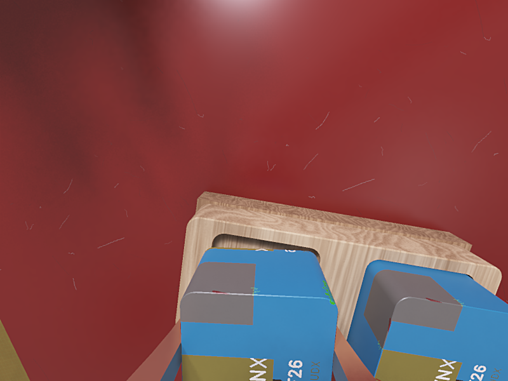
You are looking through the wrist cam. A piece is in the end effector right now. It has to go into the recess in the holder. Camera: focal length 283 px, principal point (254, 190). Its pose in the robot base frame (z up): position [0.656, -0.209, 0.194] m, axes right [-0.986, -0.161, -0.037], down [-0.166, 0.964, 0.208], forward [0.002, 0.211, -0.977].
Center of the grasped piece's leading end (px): (258, 300)
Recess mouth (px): (259, 290)
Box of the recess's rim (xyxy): [200, 231, 322, 344]
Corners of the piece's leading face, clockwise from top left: (202, 246), (318, 251), (310, 351), (204, 345)
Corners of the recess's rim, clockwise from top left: (213, 231), (322, 249), (301, 344), (200, 327)
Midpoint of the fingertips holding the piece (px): (257, 321)
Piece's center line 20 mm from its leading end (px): (257, 326)
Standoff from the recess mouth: 10.2 mm
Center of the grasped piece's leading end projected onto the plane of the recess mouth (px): (258, 289)
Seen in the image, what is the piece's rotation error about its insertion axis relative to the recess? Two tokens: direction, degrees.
anticlockwise 8
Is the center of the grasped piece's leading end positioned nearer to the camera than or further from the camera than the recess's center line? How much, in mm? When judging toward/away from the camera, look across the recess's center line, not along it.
0.2 mm nearer
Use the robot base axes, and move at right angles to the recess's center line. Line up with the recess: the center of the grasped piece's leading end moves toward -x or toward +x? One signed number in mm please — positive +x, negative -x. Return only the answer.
-0.1
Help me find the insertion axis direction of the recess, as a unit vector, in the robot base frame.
[0.00, 0.00, -1.00]
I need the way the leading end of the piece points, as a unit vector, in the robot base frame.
[0.00, 0.00, -1.00]
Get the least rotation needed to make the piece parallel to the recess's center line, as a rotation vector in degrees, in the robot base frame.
[0, 0, 0]
